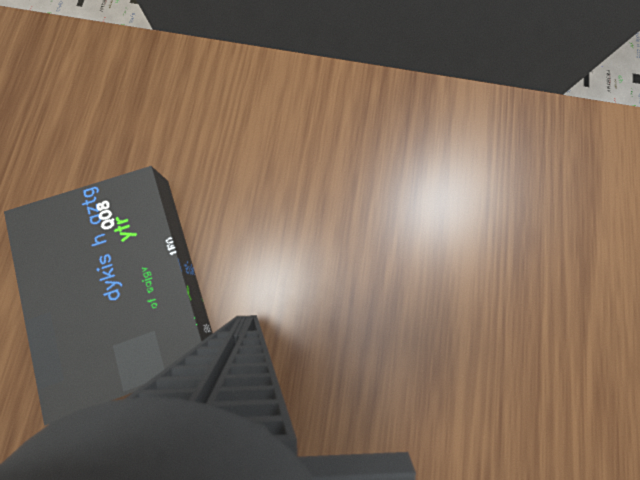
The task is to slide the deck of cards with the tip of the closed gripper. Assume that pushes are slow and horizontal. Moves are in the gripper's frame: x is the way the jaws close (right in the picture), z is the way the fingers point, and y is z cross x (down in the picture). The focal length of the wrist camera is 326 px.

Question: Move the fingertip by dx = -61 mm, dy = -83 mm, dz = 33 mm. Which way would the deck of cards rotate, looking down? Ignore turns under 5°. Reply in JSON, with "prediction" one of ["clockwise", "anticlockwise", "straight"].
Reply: {"prediction": "anticlockwise"}

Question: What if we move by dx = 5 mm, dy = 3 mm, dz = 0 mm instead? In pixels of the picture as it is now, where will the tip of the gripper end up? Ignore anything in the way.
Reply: [260, 339]
